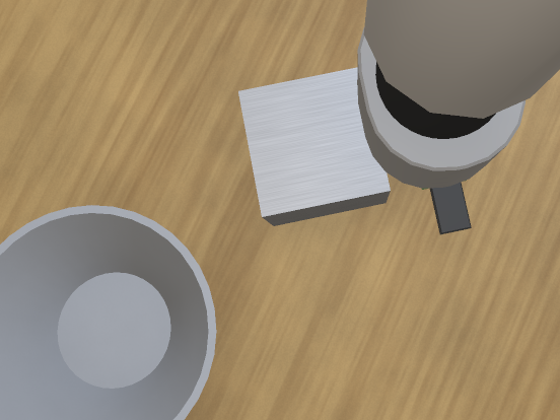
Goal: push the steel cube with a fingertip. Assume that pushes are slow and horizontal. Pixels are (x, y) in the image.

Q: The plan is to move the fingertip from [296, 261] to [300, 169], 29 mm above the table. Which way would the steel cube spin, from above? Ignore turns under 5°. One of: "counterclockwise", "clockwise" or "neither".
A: clockwise
